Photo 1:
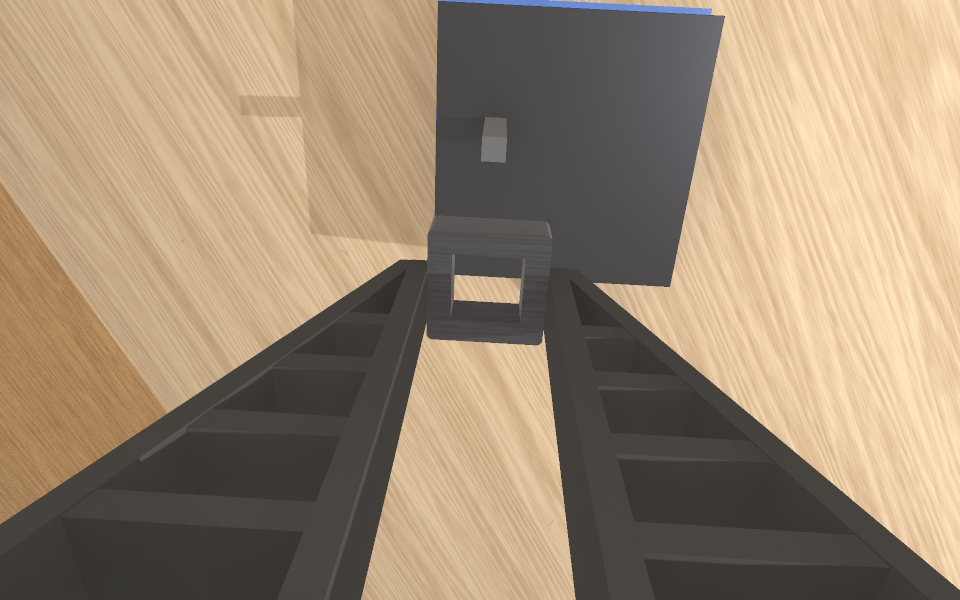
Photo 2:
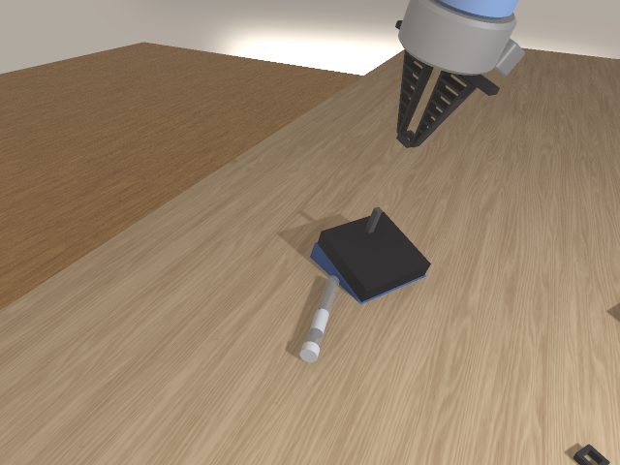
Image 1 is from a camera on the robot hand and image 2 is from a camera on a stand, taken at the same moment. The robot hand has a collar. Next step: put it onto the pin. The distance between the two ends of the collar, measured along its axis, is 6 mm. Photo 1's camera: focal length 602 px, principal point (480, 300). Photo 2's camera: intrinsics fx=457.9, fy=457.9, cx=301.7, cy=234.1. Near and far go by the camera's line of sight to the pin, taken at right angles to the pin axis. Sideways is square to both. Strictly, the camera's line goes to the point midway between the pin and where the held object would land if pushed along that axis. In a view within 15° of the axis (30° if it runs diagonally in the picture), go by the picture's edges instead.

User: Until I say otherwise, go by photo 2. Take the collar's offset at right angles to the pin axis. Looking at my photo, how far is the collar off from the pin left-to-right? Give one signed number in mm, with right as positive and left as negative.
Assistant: +0.6 mm
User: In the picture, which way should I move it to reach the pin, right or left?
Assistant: left
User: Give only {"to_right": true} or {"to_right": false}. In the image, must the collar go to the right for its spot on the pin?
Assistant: {"to_right": false}
